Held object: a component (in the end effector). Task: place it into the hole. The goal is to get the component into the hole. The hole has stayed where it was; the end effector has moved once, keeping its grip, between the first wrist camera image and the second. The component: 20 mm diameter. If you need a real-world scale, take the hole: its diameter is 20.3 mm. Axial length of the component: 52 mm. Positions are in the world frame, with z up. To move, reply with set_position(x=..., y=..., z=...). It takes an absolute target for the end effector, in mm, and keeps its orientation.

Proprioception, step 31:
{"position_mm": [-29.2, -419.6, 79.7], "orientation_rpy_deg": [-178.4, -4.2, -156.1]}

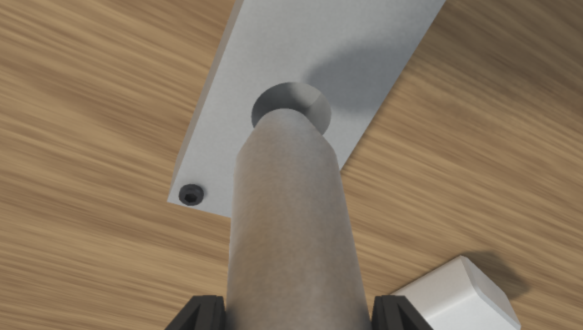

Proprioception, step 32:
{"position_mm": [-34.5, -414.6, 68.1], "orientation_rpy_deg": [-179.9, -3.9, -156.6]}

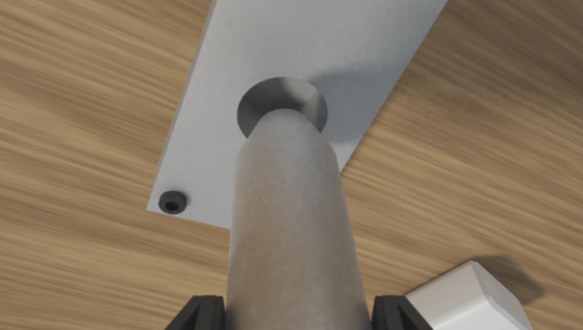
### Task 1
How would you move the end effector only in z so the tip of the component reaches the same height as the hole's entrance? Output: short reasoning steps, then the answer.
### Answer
Now at [-34.5, -414.6, 68.1]
Move by [0.0, 0.0, -5.7]
x: -34.5 + 0.0 = -34.5
y: -414.6 + 0.0 = -414.6
z: 68.1 - 5.7 = 62.4
Answer: set_position(x=-34.5, y=-414.6, z=62.4)

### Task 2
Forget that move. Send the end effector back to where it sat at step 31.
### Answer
set_position(x=-29.2, y=-419.6, z=79.7)

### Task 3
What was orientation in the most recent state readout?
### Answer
[-179.9, -3.9, -156.6]
